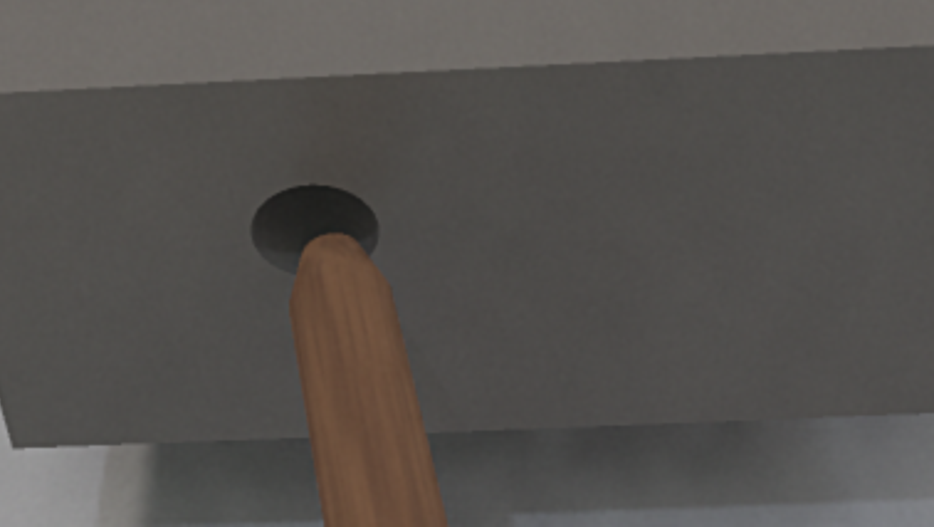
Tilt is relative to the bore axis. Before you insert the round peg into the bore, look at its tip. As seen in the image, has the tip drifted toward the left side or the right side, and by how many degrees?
The left side, 9 degrees

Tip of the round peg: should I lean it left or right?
Right.

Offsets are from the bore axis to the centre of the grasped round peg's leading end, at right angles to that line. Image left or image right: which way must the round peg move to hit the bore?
Image left
